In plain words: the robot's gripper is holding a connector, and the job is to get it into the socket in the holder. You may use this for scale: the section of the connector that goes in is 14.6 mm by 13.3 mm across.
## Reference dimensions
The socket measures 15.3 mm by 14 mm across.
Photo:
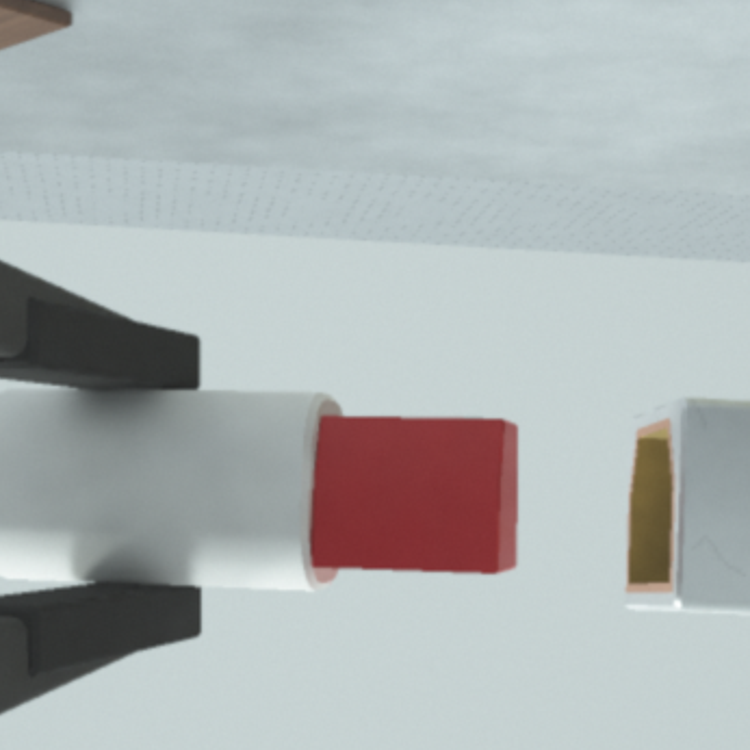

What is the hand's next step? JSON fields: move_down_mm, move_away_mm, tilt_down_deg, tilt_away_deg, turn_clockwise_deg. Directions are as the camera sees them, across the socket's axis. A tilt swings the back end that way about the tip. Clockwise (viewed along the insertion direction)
{"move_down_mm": 0.5, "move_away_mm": 6.7, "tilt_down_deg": -1, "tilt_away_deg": -16, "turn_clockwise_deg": -3}
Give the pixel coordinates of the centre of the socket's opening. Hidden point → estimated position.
(650, 507)
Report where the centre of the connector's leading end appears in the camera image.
(509, 496)
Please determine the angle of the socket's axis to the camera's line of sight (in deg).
75.7°
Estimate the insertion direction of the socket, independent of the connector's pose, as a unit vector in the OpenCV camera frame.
[1.00, 0.05, 0.05]
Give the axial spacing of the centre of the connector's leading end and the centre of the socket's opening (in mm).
14 mm
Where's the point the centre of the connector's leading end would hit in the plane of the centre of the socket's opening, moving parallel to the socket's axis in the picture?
(669, 503)
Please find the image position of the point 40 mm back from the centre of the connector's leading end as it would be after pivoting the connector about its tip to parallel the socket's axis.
(55, 475)
